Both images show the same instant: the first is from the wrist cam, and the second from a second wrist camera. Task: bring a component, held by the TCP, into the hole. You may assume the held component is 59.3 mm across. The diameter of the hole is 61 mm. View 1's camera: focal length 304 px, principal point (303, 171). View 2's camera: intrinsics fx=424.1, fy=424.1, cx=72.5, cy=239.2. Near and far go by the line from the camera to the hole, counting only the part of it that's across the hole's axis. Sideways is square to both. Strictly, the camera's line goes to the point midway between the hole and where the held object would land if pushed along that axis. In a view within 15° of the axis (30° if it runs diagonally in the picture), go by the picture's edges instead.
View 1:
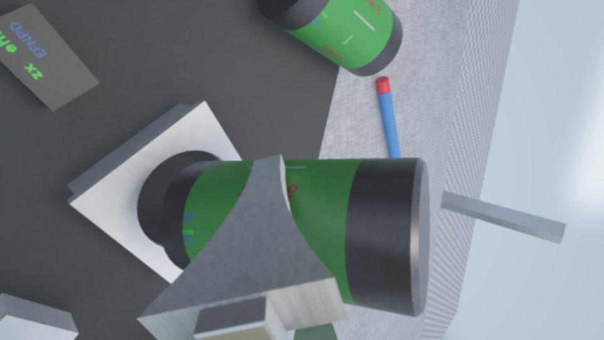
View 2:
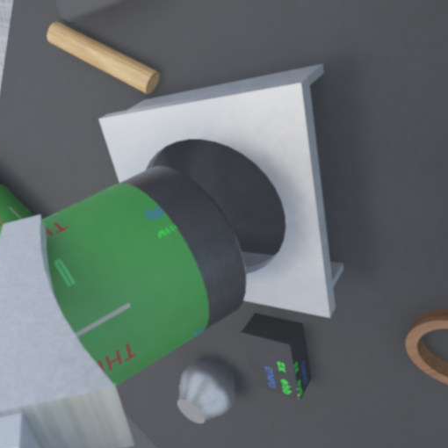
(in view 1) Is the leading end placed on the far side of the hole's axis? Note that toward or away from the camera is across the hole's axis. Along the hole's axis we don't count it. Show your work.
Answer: View 1: leading end at (203, 215), hole at (192, 200)
View 2: leading end at (188, 239), hole at (205, 211)
Let g be the gap along the axis, d the offset away from view 1's camera, and s the offset downward in view 1
s ≈ 3.6 mm
In view 1 it looks 9.5 mm out along the axis: 0.56 g + 0.83 d - 0.01 s = 9.5
In view 2 it looks 11.3 mm out along the axis: 0.67 g - 0.33 d - 0.66 s = 11.3
Solving: g = 19.6 mm, d = -1.7 mm
So: no
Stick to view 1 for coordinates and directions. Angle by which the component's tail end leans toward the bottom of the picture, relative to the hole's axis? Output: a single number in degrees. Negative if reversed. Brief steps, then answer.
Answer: Leading end at (203, 215)
50 mm back along its center line: (283, 222)
If it were straight, that would be at (262, 253)
The difference has a component of 38.1 px toward the top of the picture
At about 2.25 px/mm, that's 38.1 / 2.25 = 16.9 mm
Its tail end leans asin(16.9 / 50) = 20° that way, so its leading end points toward the bottom of the picture
So: -20
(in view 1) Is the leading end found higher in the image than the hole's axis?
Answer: no
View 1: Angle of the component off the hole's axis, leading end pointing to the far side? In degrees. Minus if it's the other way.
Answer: -6
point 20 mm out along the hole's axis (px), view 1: (209, 211)
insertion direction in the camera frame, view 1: [-0.73, -0.24, 0.64]
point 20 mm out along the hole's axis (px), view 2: (178, 237)
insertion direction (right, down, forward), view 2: [0.67, -0.52, 0.54]
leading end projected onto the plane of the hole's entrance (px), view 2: (214, 213)
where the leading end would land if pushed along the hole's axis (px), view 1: (186, 204)
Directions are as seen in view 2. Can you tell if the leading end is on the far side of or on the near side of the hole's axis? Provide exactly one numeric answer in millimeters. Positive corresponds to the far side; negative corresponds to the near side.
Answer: -2.5
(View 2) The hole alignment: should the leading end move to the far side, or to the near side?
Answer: far side
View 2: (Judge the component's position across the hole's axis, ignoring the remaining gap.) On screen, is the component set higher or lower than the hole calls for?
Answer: lower
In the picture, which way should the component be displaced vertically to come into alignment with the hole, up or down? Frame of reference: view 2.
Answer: Up
